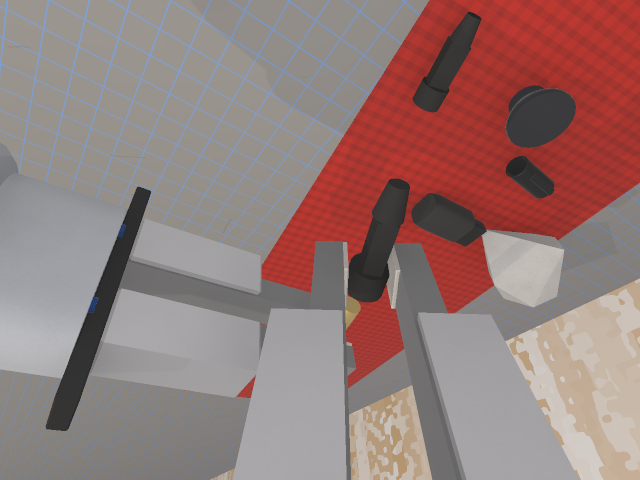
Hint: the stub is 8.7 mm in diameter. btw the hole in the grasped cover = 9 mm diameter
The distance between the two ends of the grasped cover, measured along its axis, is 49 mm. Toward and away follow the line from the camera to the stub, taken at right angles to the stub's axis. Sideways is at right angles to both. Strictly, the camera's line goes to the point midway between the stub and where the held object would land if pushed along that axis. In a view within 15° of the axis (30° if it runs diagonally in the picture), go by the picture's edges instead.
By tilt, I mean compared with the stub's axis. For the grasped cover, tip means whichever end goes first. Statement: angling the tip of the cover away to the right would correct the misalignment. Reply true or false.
false
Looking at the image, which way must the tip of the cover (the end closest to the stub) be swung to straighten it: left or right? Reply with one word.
left
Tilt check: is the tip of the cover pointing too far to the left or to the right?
right
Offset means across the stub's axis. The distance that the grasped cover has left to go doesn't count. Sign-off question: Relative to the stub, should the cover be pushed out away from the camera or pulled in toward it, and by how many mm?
In toward the camera, 1.5 mm
